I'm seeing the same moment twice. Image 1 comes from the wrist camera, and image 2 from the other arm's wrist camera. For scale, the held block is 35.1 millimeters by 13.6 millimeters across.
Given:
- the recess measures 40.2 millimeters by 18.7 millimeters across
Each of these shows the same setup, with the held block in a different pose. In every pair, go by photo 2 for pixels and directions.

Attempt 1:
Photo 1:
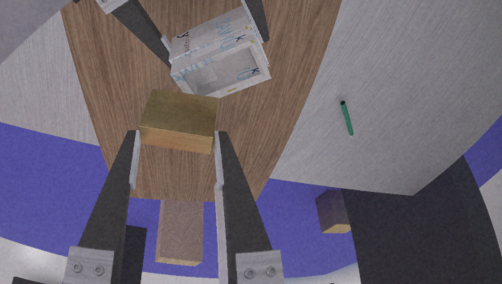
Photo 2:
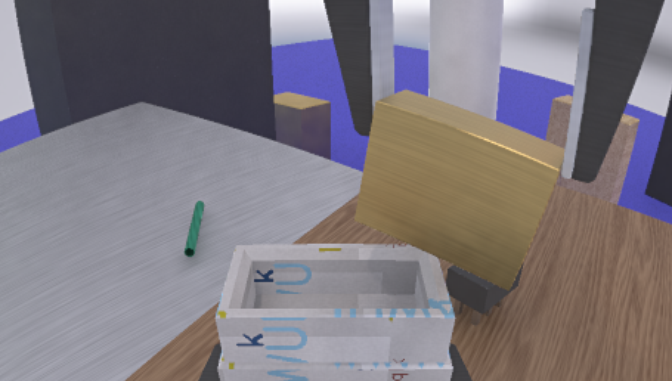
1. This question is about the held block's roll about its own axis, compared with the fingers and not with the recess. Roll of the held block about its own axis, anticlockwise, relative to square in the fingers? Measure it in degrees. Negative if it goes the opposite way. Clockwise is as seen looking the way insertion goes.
0
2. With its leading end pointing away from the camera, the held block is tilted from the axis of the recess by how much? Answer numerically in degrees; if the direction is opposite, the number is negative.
1
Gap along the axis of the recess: 0.0099 m

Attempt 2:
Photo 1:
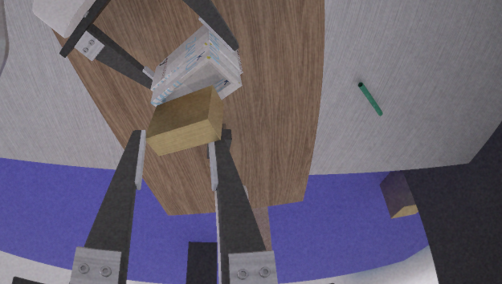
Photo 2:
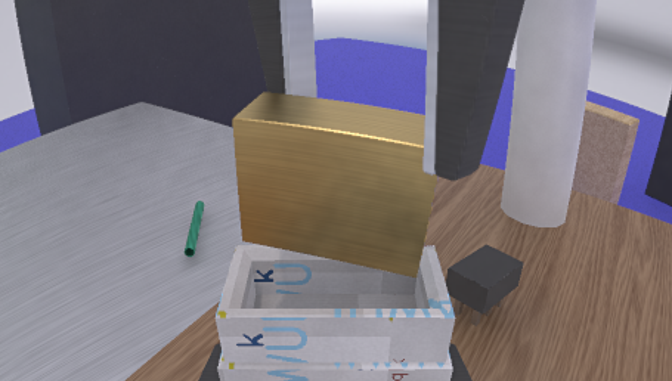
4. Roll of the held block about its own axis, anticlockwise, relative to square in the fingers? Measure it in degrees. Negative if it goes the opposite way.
31
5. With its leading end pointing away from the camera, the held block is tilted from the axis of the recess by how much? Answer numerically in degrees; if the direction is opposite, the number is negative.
6
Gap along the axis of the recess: 0.0116 m

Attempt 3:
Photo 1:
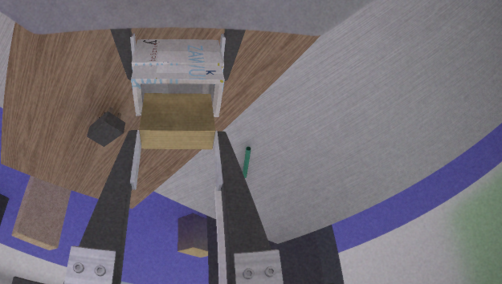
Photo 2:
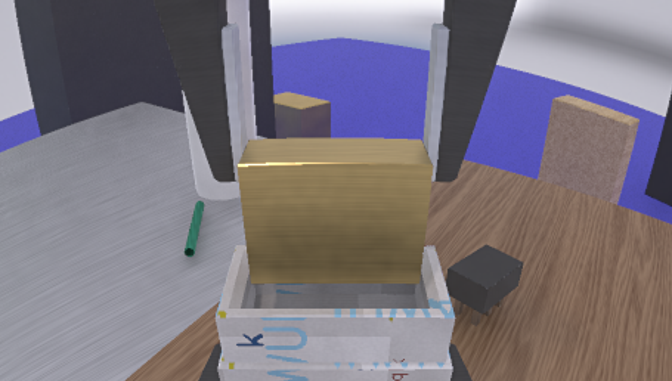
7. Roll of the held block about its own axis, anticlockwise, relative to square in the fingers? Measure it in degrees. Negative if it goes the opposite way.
0
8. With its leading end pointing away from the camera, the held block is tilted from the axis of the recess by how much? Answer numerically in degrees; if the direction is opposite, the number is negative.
0
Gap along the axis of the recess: 0.0028 m

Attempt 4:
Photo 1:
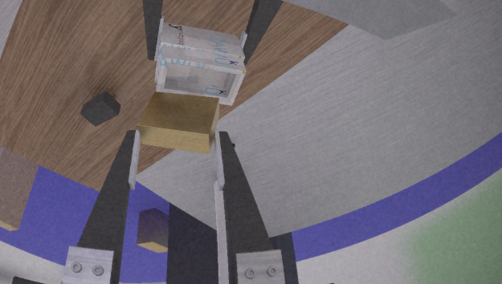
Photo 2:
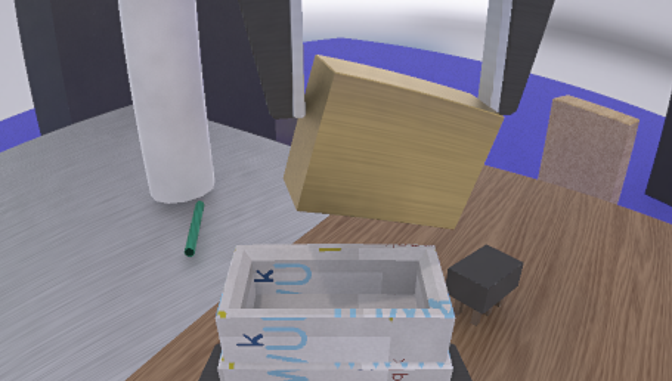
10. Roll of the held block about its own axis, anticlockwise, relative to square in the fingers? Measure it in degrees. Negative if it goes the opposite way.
6
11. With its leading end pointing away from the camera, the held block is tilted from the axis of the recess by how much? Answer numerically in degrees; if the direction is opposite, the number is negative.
-2
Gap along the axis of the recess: 0.0164 m
